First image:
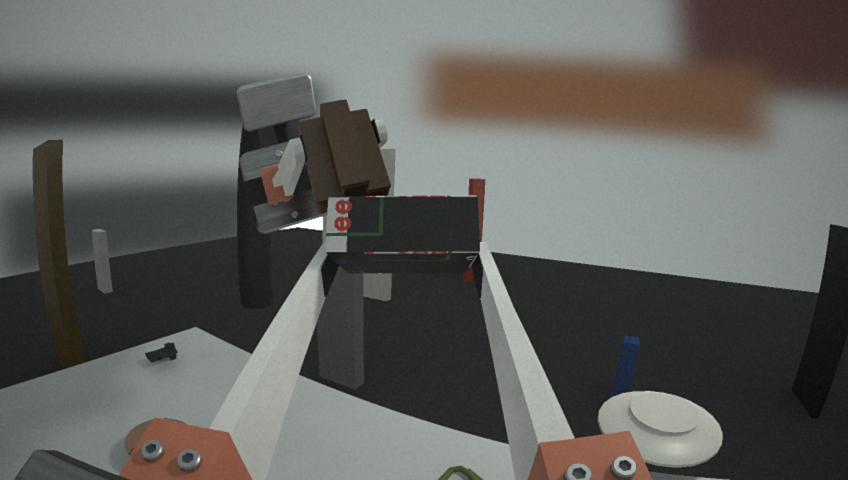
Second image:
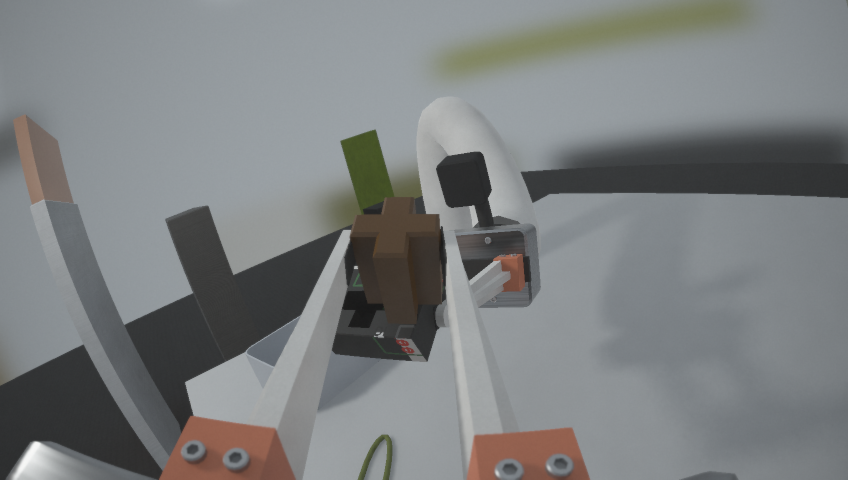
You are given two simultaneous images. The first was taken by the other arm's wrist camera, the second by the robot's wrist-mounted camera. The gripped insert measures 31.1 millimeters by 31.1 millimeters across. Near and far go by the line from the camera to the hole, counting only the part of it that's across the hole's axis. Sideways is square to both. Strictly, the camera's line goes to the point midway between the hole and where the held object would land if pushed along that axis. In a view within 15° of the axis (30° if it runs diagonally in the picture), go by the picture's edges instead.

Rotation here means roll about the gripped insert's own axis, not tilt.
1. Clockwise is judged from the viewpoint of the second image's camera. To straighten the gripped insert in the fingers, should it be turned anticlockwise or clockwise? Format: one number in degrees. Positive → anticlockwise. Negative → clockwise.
4
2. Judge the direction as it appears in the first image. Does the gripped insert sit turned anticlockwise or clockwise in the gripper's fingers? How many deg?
Anticlockwise, 4 degrees
